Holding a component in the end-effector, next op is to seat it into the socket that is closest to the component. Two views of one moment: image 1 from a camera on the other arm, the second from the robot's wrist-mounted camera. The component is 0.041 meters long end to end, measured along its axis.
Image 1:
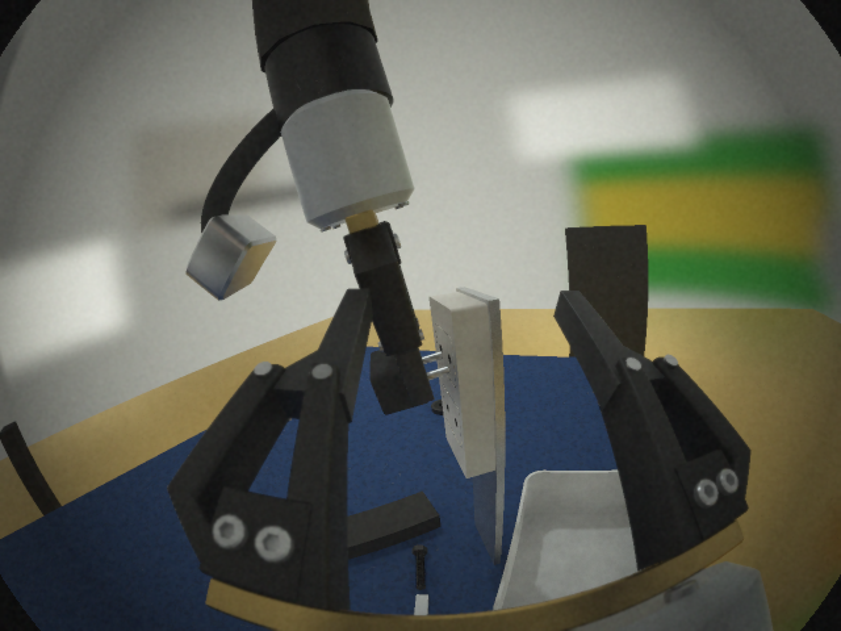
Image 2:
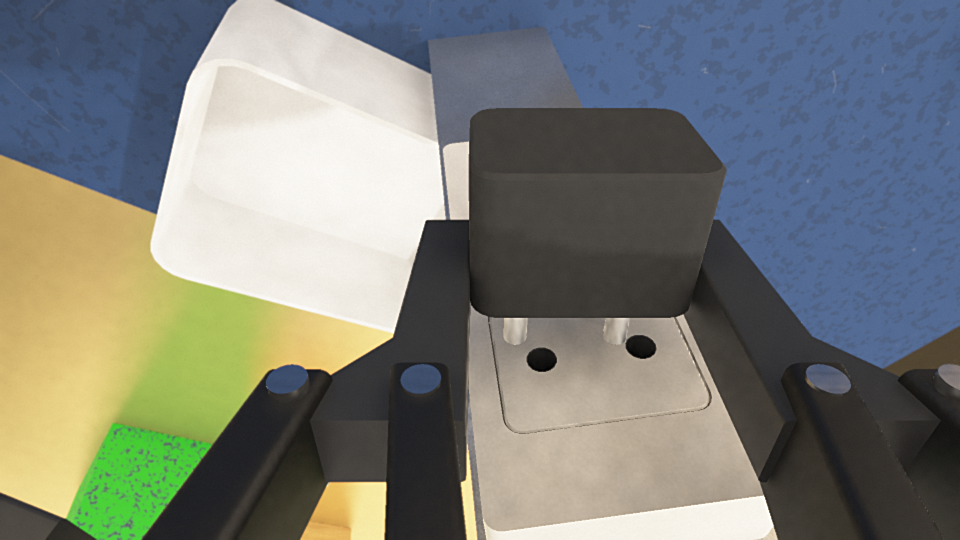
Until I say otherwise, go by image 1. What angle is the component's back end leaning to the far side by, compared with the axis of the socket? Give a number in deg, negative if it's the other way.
8
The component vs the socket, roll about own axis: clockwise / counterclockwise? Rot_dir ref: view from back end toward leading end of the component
Clockwise
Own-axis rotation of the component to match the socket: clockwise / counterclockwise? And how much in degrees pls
6 degrees counterclockwise
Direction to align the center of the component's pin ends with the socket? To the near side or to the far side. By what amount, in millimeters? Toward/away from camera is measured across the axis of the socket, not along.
3 mm to the far side
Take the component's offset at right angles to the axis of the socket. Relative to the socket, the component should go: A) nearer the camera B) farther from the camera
B
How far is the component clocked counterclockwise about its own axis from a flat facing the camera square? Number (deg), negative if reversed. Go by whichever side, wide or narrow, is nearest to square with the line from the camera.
-29
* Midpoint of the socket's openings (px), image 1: [445, 353]
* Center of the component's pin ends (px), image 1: [445, 361]
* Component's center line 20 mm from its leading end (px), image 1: [412, 372]
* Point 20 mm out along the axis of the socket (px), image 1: [411, 360]
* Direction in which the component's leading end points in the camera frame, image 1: [0.95, -0.29, 0.03]
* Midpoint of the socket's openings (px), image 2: [591, 353]
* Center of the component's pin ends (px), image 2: [564, 338]
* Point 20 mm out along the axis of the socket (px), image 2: [599, 279]
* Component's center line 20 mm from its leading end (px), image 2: [574, 251]
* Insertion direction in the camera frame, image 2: [0.07, 0.71, 0.70]
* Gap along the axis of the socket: 1 mm
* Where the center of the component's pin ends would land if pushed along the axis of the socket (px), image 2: [564, 342]
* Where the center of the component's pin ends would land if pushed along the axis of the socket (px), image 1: [447, 361]
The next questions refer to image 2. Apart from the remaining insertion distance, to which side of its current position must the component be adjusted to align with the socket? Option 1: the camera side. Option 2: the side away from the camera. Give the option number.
1
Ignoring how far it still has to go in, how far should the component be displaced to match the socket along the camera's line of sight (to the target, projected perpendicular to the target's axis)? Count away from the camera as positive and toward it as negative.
-2 mm
